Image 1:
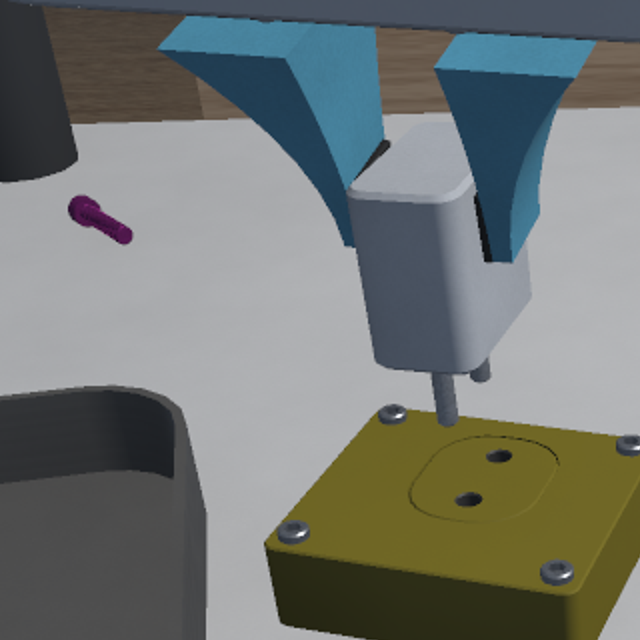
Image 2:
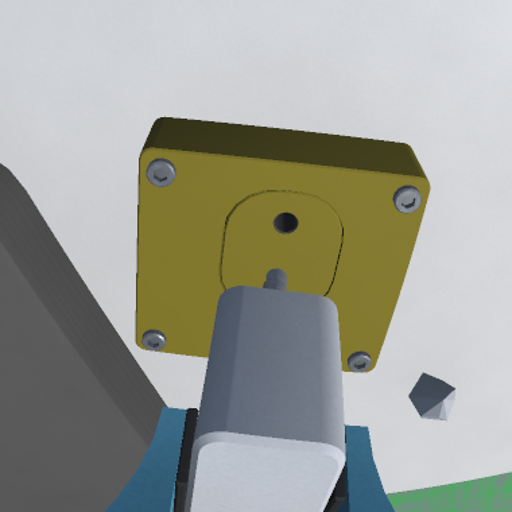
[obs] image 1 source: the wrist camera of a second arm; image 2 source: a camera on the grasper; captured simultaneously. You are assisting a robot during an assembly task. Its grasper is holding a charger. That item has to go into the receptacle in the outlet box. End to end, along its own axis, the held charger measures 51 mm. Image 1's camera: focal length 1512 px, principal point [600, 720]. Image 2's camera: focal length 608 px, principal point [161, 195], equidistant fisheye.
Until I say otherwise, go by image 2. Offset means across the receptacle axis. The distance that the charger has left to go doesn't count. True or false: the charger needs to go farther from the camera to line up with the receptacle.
False

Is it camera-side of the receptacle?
No.

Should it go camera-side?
Yes.

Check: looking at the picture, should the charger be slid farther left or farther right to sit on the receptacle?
Farther right

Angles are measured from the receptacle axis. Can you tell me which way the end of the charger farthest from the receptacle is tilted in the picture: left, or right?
Left

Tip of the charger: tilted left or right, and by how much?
Right by 2°
